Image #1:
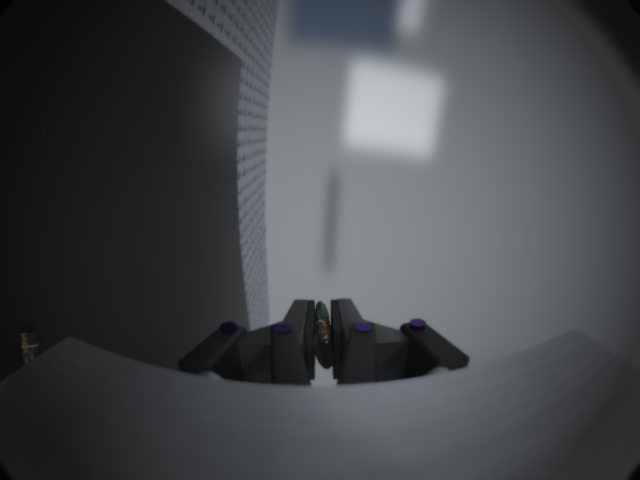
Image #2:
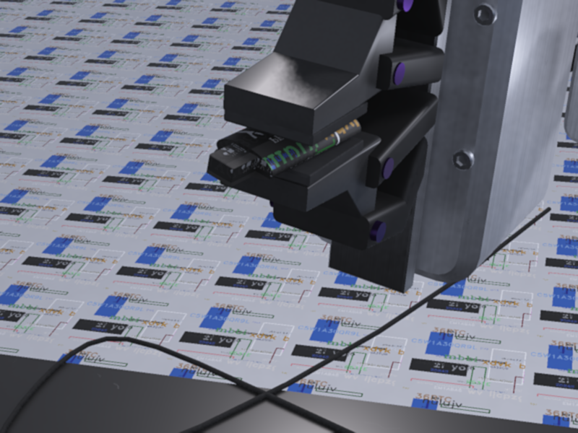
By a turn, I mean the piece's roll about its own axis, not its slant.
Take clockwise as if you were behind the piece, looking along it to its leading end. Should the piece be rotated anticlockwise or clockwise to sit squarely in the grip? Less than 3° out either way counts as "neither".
clockwise
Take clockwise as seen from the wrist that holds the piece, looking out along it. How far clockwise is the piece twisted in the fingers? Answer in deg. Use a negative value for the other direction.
-9
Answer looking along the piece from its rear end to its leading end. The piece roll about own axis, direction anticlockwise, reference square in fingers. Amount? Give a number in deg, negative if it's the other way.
9
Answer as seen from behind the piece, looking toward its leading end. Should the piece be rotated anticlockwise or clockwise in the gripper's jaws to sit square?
clockwise
